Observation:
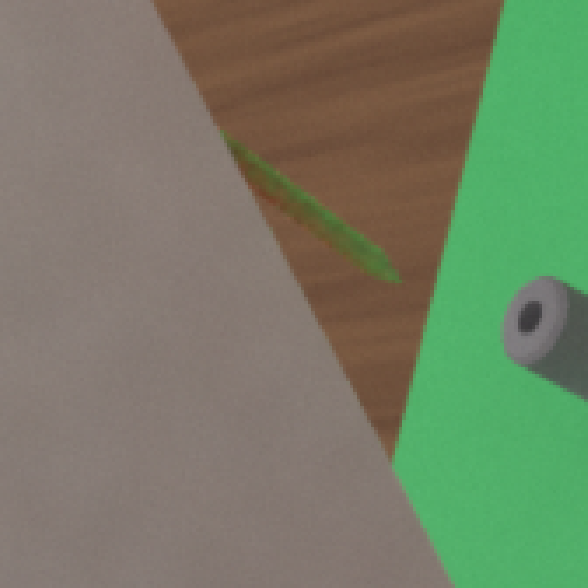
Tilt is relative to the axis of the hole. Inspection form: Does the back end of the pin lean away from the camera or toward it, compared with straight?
The back end leans 9° toward the camera.
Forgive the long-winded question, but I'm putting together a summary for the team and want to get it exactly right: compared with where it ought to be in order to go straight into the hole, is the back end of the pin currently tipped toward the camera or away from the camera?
Toward
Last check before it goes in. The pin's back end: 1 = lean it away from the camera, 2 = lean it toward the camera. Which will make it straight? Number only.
1
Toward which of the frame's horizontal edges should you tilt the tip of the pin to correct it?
Toward the top edge
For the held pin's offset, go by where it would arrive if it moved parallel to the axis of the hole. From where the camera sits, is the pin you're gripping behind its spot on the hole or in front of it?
Behind
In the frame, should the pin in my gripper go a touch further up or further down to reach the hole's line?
up
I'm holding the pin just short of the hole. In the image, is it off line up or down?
down
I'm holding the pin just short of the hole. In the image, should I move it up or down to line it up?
up
